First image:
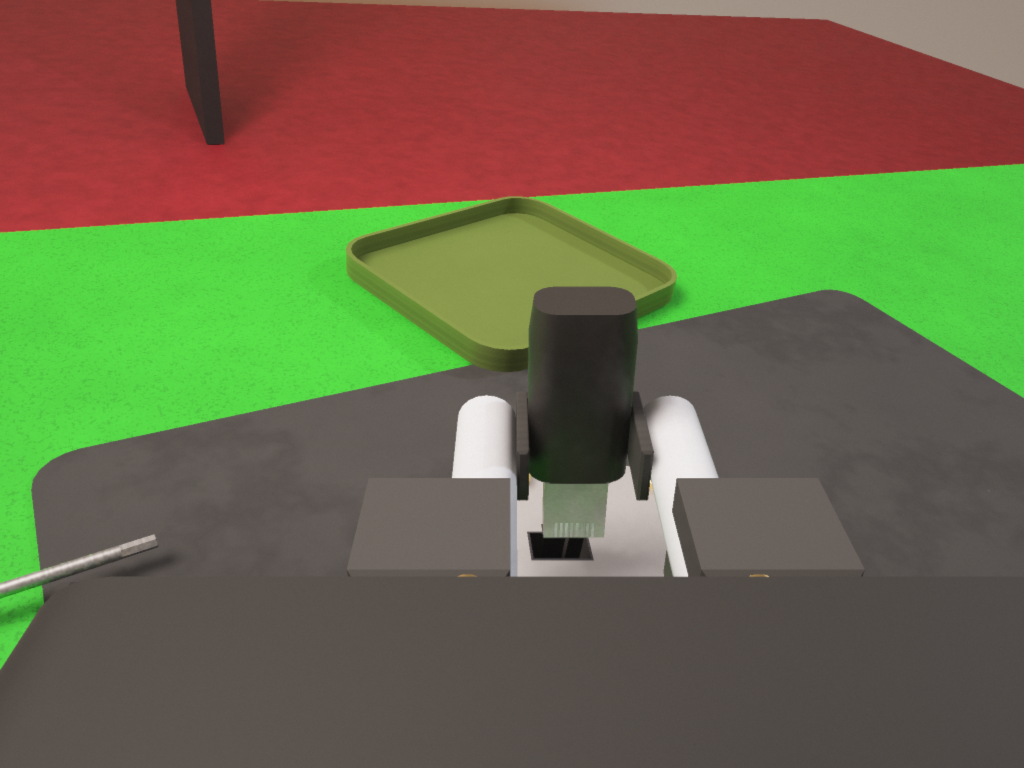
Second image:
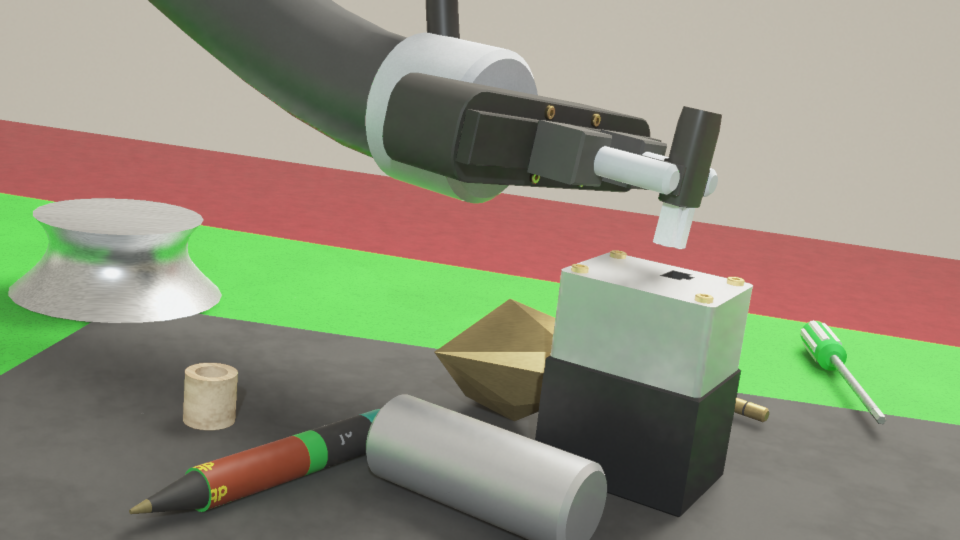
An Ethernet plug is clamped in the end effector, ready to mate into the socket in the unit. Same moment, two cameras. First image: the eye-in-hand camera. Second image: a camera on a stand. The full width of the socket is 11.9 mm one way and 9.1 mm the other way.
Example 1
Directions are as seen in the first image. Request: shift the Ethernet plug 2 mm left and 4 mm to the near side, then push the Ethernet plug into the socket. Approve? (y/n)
No. That move goes the wrong way. Swing the Ethernet plug's tail end 7° right, pivoting on its tip. Twist it 6° counterclockwise, as seen from its tail end. Move the Ethernet plug 2 mm left and 4 mm to the far side. Then guide it straight in.
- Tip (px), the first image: [572, 526]
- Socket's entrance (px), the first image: [559, 545]
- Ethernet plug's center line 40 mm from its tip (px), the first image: [582, 348]
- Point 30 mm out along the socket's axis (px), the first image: [583, 433]
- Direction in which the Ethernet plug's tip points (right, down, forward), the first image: [0.00, 0.85, 0.53]
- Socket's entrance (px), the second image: [676, 275]
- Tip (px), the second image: [668, 244]
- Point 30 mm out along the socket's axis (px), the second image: [689, 193]
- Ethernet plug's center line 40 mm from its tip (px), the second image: [696, 135]
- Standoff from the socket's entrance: 10 mm
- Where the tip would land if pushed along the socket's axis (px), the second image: [663, 272]
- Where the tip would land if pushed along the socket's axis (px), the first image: [564, 562]
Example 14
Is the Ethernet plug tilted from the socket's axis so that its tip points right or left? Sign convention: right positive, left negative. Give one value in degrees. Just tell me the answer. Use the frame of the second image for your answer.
-6
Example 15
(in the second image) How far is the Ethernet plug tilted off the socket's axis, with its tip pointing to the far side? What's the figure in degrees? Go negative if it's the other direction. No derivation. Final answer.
-4
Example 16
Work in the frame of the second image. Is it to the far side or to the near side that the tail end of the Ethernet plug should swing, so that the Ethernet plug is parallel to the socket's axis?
Near side
